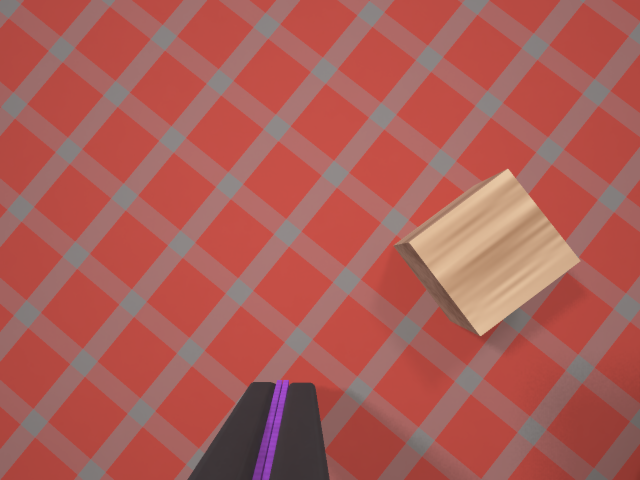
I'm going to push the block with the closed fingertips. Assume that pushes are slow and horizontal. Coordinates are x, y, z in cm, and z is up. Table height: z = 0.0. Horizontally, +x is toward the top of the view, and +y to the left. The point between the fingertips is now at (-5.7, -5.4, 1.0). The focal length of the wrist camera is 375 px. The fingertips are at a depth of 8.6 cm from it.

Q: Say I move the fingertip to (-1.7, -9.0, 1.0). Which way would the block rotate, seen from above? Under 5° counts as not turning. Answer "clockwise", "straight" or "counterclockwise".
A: clockwise
